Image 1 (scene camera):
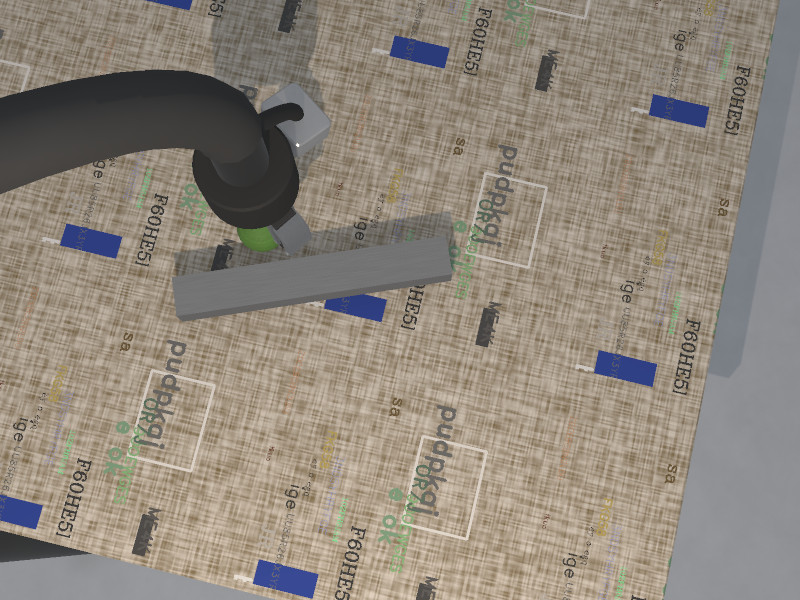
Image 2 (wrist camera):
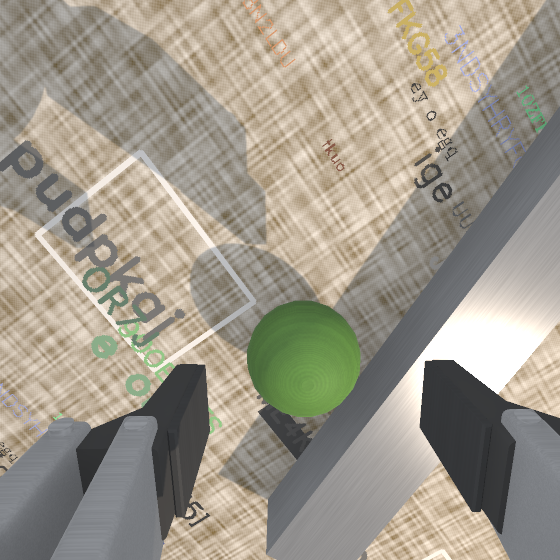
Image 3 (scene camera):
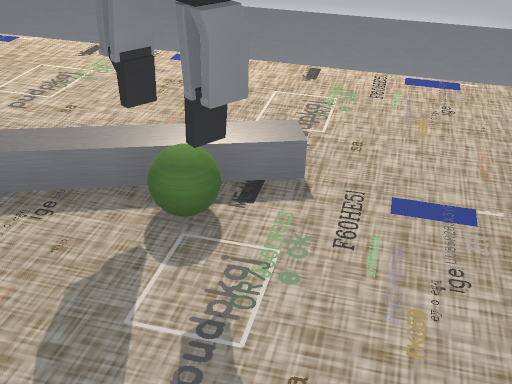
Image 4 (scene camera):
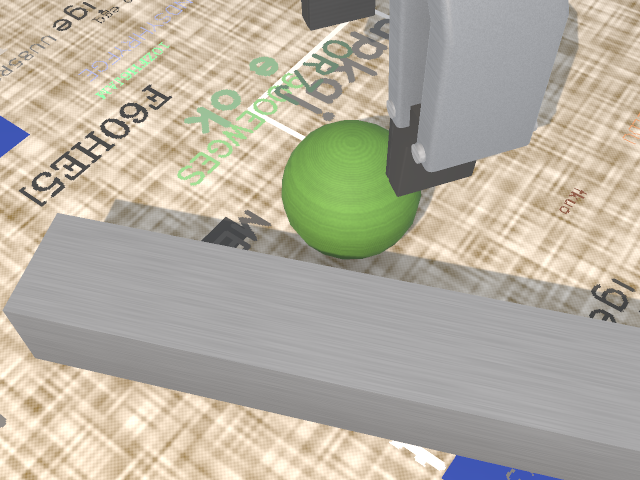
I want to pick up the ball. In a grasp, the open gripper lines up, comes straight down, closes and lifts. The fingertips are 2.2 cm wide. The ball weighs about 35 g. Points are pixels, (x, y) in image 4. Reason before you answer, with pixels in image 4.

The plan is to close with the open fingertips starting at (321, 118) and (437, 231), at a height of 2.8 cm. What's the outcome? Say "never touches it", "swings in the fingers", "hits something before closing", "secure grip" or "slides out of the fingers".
Way in: clear.
The fingers overlap it by 2.0 cm from their tips.
Width at the pads: 4.6 cm
Once gripped, the pads press on it about 10° from head-on.
Weight: about 35 g
Center of mass: (351, 190), 0.9 cm horizontally from the middle of where it's gripped
The pads can hold that.
Answer: secure grip
